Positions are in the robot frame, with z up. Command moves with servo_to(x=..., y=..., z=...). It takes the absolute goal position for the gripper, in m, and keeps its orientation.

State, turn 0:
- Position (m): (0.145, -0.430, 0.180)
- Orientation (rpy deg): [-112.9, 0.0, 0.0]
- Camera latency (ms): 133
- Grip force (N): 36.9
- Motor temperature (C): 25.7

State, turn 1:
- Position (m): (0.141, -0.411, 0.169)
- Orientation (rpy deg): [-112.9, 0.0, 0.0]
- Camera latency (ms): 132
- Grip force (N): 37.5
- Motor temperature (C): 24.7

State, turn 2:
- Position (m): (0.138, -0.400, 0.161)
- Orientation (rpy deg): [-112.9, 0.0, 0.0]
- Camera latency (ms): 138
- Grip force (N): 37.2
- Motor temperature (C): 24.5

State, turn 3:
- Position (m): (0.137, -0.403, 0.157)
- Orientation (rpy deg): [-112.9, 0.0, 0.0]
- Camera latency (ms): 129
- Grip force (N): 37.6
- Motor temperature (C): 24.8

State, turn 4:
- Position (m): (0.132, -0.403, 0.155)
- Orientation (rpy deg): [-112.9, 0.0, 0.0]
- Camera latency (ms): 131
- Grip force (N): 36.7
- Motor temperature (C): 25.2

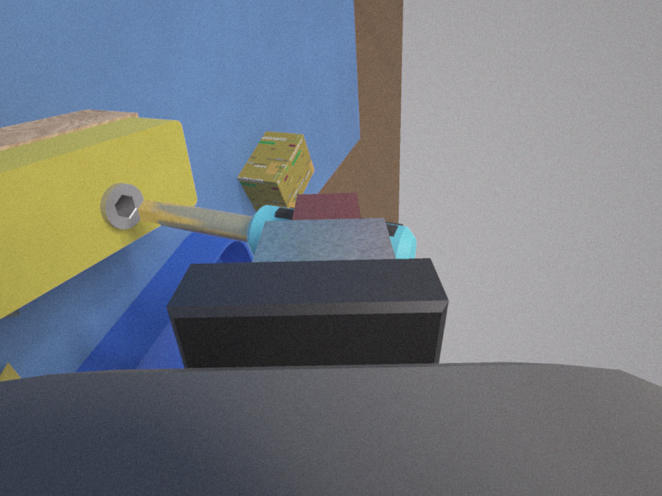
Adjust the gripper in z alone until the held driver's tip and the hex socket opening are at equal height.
servo_to(x=0.132, y=-0.403, z=0.144)
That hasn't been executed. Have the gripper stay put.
servo_to(x=0.132, y=-0.403, z=0.155)
